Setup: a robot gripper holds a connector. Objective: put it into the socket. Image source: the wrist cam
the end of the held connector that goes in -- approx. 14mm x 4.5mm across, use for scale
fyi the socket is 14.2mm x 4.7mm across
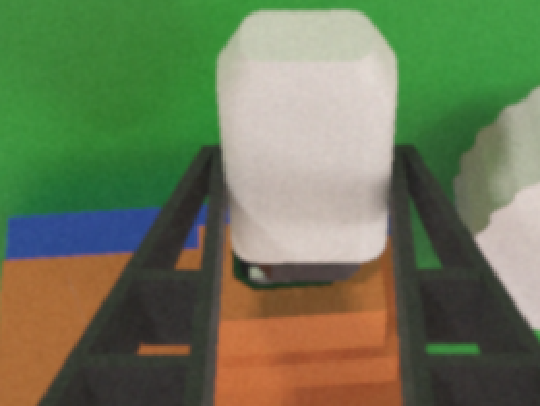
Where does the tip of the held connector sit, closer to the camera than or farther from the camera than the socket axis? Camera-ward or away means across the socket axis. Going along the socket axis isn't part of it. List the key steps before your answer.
Tip at (308, 267), socket at (290, 267)
Gap along the axis ≈ 6.9 mm
Pushed straight in, it lands at (308, 294)
Its miss has a component of 27.2 px closer to the camera
Scale that way ≈ 6.02 px/mm
Offset = 27.2 / 6.02 = 4.5 mm
So: Closer

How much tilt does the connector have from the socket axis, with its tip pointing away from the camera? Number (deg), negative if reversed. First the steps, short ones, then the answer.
Tip at (308, 267)
30 mm back along its center line: (307, 132)
If it were straight, that would be at (308, 132)
The difference has a component of 0.5 px closer to the camera
At about 6.63 px/mm, that's 0.5 / 6.63 = 0.1 mm
Its tail end leans asin(0.1 / 30) = 0° that way
So: 0

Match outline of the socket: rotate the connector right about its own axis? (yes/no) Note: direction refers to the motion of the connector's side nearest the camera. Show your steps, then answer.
Across its tip, its midline runs from (257, 268) to (359, 267)
Matched to the socket, that would run from (257, 271) to (359, 264)
So it's rolled about 4° left
So: Yes

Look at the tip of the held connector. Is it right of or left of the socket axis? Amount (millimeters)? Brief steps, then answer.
Tip at (308, 267), socket at (290, 267)
Gap along the axis ≈ 6.9 mm
Pushed straight in, it lands at (308, 294)
Its miss has a component of 18.2 px right
Scale that way ≈ 7.05 px/mm
Offset = 18.2 / 7.05 = 2.6 mm
So: Right, 2.6 mm

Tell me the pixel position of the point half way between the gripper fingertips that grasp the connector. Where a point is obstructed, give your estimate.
(307, 157)

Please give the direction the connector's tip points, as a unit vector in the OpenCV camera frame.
[0.00, 0.59, 0.81]

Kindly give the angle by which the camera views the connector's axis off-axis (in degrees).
32 deg
